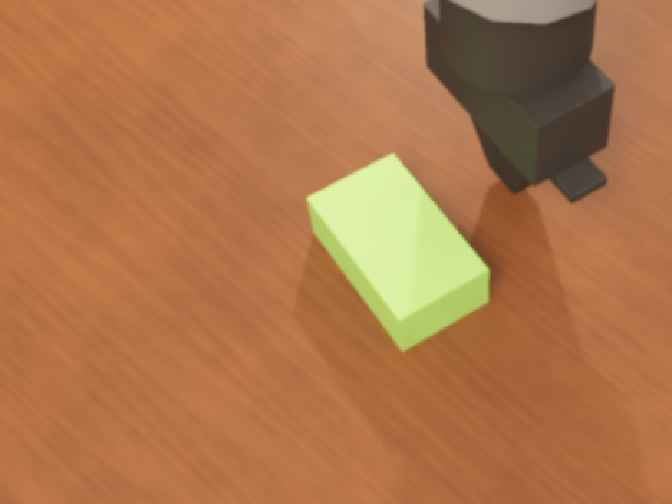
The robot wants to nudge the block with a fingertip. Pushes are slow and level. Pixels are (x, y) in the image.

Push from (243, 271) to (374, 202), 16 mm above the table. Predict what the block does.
It slides, and turns clockwise by about 35° (seen from above).
